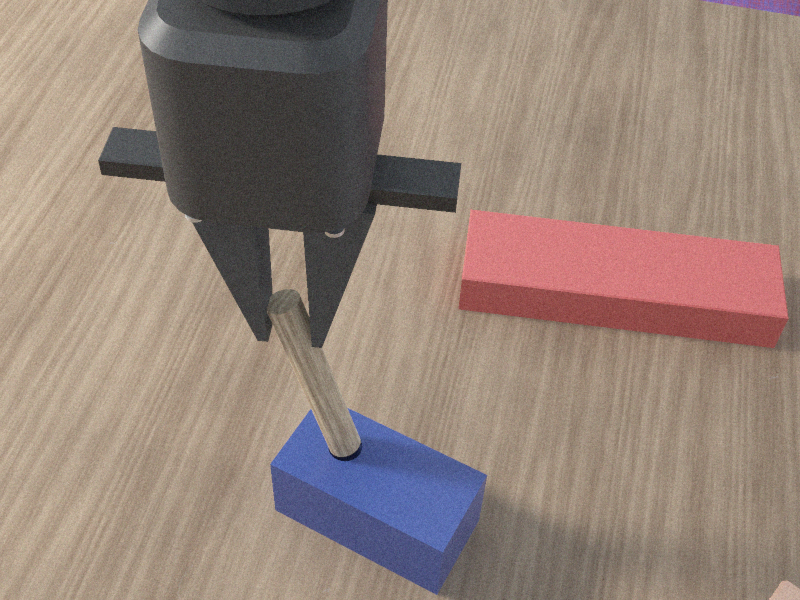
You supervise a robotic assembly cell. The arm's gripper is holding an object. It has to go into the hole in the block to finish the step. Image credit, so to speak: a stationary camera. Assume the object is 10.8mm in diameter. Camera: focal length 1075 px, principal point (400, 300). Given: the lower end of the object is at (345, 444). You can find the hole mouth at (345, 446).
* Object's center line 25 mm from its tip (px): (323, 394)
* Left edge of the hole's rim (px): (328, 446)
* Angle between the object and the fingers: 18°
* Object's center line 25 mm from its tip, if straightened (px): (344, 401)
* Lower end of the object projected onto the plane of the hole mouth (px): (345, 446)

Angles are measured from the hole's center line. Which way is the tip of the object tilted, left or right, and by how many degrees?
Right, 16 degrees

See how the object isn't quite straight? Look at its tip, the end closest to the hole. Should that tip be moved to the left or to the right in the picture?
Left

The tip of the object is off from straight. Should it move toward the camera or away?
away

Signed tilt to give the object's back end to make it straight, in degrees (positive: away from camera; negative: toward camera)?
-8°

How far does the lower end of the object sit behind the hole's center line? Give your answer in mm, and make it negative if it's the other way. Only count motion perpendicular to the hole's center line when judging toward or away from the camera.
0
